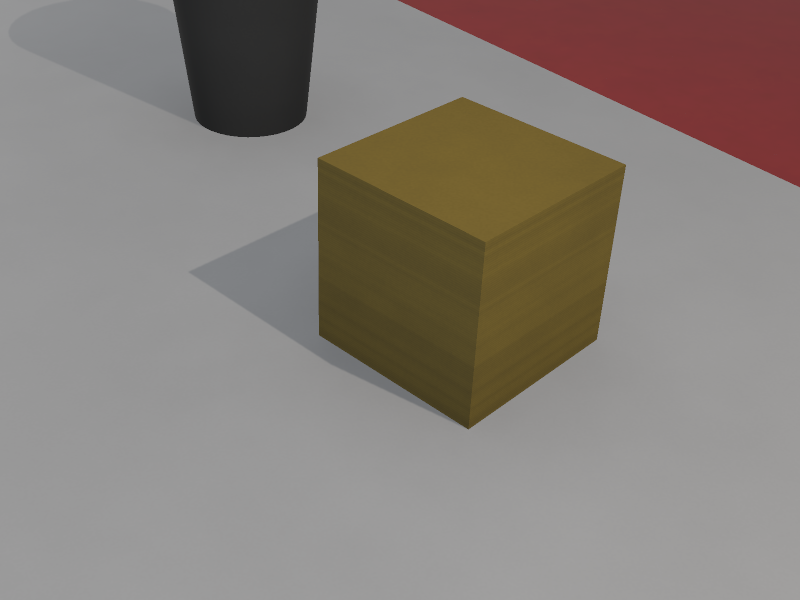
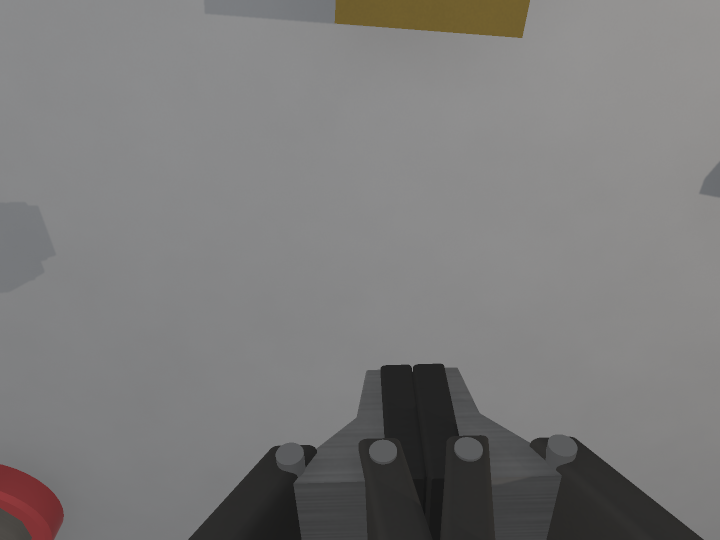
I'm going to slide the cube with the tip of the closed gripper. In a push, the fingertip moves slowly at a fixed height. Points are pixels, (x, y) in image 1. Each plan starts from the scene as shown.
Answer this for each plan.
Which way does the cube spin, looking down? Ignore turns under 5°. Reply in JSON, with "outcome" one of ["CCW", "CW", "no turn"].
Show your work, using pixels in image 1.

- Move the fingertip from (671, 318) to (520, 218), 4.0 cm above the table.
Center of mass: (465, 253)
Looking along the push, its line passes 1.3 cm right of the center of mass.
Pushing on the right turns it counterclockwise.
Answer: {"outcome": "CCW"}

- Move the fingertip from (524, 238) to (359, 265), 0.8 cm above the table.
Center of mass: (465, 253)
Looking along the push, its line passes 3.3 cm right of the center of mass.
Pushing on the right turns it counterclockwise.
Answer: {"outcome": "CCW"}

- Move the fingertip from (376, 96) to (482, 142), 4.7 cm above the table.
Center of mass: (465, 253)
Looking along the push, its line passes 2.8 cm left of the center of mass.
Pushing on the left turns it clockwise.
Answer: {"outcome": "CW"}
